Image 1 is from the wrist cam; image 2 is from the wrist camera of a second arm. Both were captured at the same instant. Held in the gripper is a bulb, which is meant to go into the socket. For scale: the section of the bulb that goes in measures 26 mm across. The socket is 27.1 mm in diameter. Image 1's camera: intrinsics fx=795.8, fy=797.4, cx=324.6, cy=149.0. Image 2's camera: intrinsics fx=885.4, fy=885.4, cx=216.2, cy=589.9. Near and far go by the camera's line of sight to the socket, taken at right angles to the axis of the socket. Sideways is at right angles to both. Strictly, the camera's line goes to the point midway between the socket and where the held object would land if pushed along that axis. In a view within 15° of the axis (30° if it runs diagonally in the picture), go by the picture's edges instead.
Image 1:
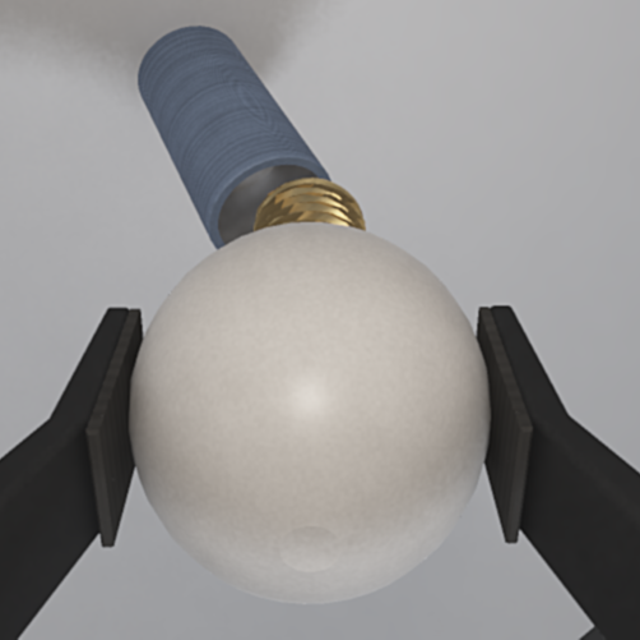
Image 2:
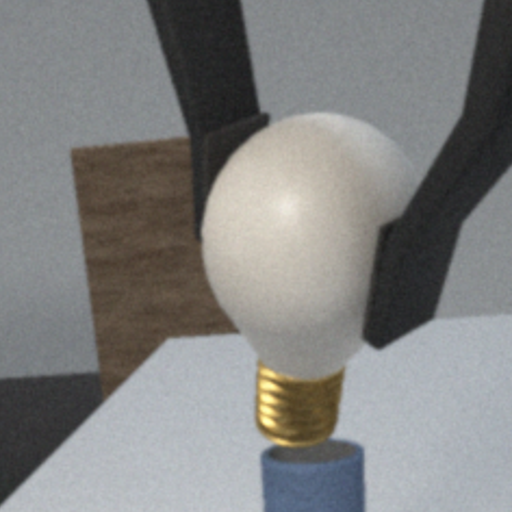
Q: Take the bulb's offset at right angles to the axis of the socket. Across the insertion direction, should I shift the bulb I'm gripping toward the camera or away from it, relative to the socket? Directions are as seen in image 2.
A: I should shift it toward the camera.
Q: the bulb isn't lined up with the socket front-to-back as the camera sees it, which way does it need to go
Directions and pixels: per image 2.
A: forward, toward the camera
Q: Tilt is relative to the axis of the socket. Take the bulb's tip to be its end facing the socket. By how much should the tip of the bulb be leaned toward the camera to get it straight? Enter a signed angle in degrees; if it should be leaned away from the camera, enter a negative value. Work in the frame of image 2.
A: 26°
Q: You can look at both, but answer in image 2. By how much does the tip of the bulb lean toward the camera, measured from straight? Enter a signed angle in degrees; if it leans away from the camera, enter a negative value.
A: -26°
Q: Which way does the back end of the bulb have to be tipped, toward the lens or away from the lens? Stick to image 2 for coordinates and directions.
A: Away from the lens
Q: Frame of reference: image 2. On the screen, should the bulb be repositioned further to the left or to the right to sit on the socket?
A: It should be repositioned further to the right.
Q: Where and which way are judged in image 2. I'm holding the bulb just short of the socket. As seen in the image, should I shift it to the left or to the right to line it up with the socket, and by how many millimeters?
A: To the right, 5 mm
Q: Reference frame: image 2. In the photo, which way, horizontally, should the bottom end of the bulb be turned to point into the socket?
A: Right
